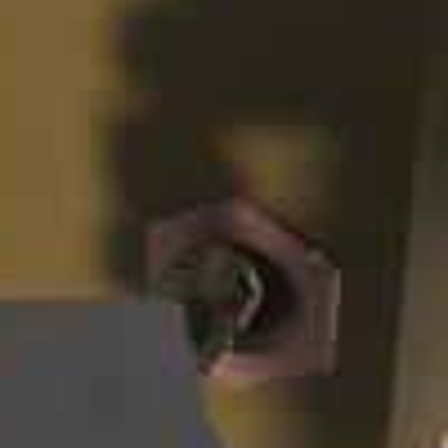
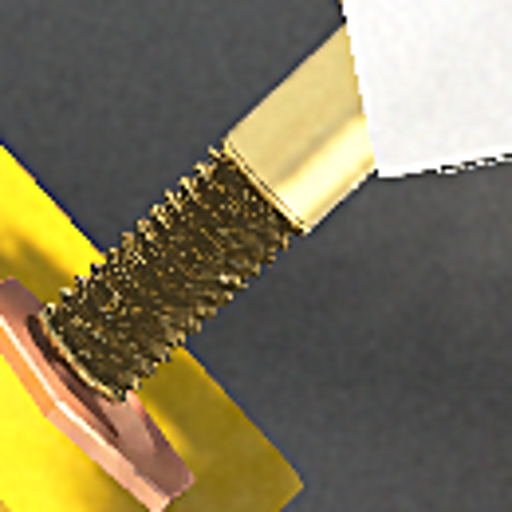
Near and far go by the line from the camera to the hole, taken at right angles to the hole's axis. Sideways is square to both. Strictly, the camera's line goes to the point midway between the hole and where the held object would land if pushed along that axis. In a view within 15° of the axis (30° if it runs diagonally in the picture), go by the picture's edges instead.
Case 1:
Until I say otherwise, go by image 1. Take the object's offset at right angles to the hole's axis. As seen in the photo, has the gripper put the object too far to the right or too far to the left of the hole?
It has put it too far to the left.

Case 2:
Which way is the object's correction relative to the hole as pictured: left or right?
Right
